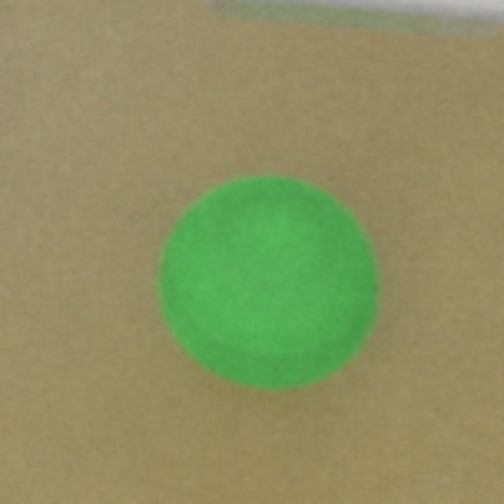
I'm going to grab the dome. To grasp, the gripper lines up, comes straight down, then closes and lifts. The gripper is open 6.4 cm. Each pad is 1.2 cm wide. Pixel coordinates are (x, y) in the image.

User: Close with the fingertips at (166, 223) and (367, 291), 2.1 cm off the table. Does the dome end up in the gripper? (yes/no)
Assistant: no
